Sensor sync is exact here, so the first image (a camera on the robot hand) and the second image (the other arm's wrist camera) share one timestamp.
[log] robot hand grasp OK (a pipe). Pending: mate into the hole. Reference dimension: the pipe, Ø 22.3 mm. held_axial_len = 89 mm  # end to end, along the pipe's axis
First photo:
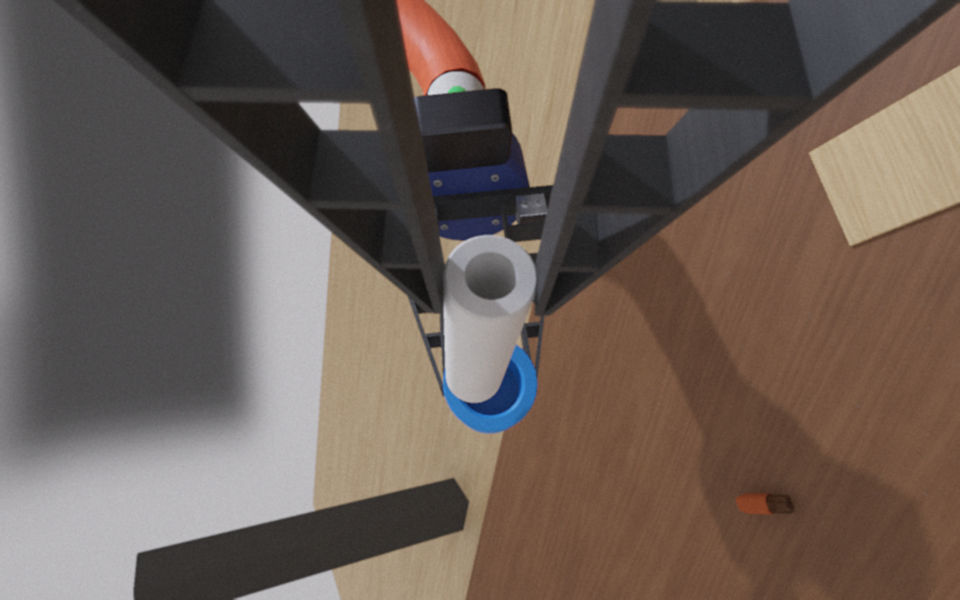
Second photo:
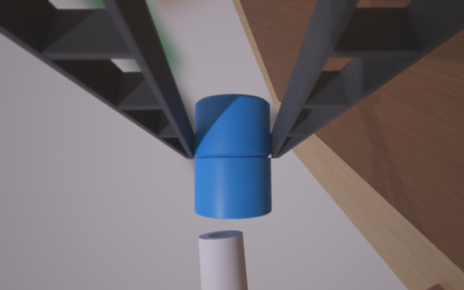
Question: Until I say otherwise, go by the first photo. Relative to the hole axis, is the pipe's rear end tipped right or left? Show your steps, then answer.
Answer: Leading end at (474,374)
50 mm back along its center line: (481,332)
If it were straight, that would be at (470,352)
The difference has a component of 11.1 px right
At about 3.31 px/mm, that's 11.1 / 3.31 = 3.4 mm
Its rear end leans asin(3.4 / 50) = 4° that way, so its leading end points left
Answer: right
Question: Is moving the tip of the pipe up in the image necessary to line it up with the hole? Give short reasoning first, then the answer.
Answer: Leading end at (474,374), hole at (490,382)
Gap along the axis ≈ 11.6 mm
Pushed straight in, it lands at (474,378)
Its miss has a component of 4.2 px up in the image
Scale that way ≈ 2.39 px/mm
Offset = 4.2 / 2.39 = 1.8 mm
Answer: no
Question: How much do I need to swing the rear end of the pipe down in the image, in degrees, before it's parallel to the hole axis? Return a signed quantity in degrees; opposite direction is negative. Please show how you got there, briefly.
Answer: Leading end at (474,374)
50 mm back along its center line: (481,332)
If it were straight, that would be at (470,352)
The difference has a component of 20.7 px up in the image
At about 3.25 px/mm, that's 20.7 / 3.25 = 6.4 mm
Its rear end leans asin(6.4 / 50) = 7° that way, so its leading end points down in the image
Answer: 7
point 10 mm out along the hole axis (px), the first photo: (490,379)
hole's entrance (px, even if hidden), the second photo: (233,209)
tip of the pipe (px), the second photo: (220,234)
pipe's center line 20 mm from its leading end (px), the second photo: (223,277)
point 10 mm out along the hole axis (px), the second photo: (233,229)
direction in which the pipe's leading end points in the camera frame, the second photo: [-0.09, -0.98, 0.18]
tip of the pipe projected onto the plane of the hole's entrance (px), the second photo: (220,211)
